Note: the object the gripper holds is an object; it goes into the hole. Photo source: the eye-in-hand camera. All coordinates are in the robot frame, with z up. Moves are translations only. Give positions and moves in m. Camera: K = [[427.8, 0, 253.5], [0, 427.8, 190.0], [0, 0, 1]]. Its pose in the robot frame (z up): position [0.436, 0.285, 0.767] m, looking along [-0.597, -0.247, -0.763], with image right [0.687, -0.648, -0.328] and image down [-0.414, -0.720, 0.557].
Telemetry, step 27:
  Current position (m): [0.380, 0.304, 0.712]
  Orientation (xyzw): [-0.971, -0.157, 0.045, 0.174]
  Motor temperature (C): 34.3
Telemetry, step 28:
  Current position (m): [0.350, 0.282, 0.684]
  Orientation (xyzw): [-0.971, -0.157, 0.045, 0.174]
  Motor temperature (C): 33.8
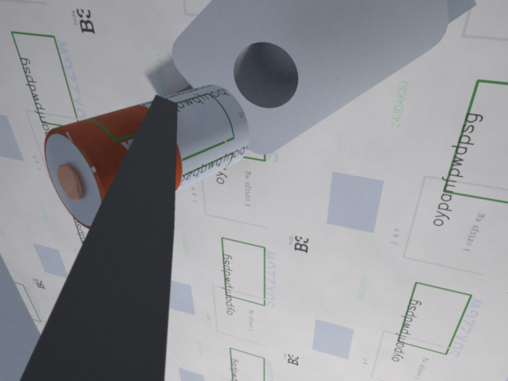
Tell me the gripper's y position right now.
0.282

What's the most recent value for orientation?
[-0.971, -0.157, 0.045, 0.174]

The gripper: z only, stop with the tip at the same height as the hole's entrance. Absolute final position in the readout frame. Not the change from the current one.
[0.350, 0.282, 0.637]

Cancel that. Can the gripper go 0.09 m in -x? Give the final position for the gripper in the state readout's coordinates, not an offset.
[0.260, 0.282, 0.684]
